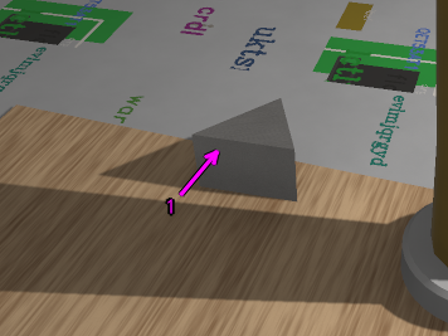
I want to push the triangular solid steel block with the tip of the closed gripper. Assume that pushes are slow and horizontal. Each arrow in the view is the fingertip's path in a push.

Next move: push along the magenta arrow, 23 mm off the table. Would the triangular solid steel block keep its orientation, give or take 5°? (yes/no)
no
